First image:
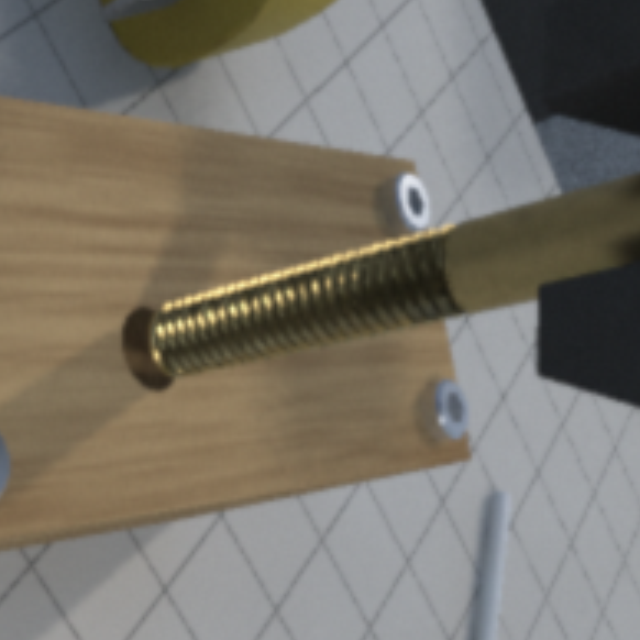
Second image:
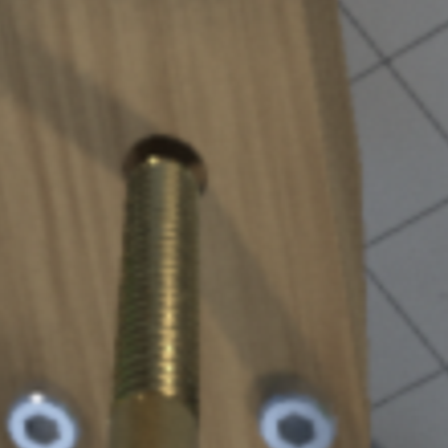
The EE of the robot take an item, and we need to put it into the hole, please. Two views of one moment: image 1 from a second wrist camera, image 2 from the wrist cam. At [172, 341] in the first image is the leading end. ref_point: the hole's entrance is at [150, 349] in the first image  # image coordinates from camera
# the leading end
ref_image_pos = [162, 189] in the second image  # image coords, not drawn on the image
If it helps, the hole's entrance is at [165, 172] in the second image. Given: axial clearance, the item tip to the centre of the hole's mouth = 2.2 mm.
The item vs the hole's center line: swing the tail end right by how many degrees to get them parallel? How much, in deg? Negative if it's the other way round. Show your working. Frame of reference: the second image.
Leading end at [162, 189]
20 mm back along its center line: [155, 387]
If it were straight, that would be at [129, 385]
The difference has a component of 25.8 px right
At about 15.19 px/mm, that's 25.8 / 15.19 = 1.7 mm
Its tail end leans asin(1.7 / 20) = 5° that way, so its leading end points left
So: -5
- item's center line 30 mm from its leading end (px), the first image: [576, 241]
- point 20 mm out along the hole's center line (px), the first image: [381, 267]
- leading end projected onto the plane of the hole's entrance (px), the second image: [165, 172]
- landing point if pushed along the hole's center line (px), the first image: [150, 349]
